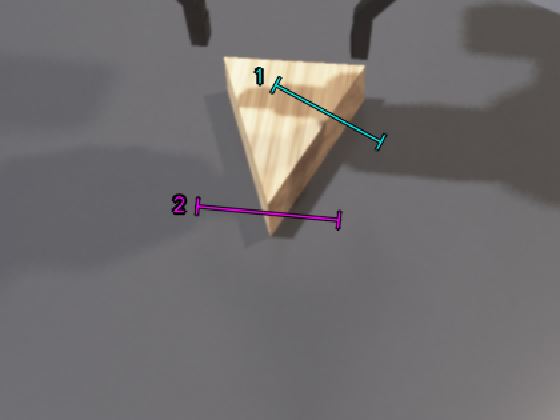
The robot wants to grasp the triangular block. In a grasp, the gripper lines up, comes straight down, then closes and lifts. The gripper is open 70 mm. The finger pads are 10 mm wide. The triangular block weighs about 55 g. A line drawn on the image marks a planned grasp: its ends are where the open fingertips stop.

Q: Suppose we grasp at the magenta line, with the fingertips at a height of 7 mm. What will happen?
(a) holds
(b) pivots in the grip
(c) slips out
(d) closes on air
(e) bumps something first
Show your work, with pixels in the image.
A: Open fingertips: (197, 206) and (338, 220)
Way in: clear.
The fingers overlap it by 18 mm from their tips.
Width at the pads: 9 mm
Once gripped, the pads press on it about 20° from head-on.
Weight: about 55 g
Center of mass: (287, 122), 57 mm horizontally from the middle of where it's gripped
The pads can hold that.
Answer: a
